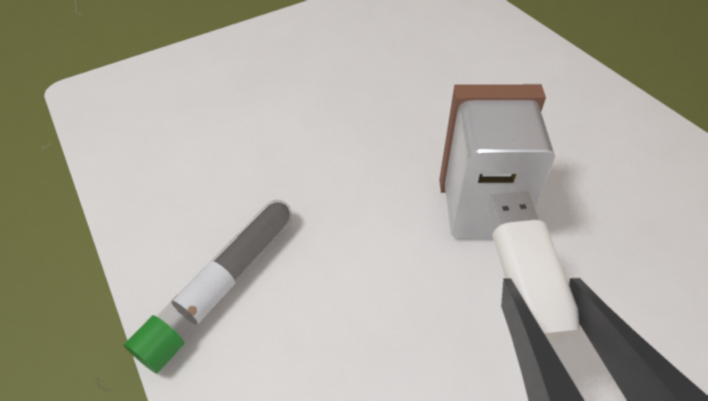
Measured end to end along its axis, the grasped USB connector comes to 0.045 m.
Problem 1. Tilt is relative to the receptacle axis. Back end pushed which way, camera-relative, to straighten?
Toward the camera.

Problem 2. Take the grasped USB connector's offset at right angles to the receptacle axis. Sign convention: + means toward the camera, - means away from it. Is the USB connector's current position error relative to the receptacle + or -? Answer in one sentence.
The error is +.

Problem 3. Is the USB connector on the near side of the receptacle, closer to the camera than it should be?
Yes

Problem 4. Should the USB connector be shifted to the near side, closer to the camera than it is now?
No

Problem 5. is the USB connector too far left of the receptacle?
no

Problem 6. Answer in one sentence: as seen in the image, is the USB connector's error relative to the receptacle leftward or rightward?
Its error is rightward.

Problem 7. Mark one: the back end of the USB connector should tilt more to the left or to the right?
left
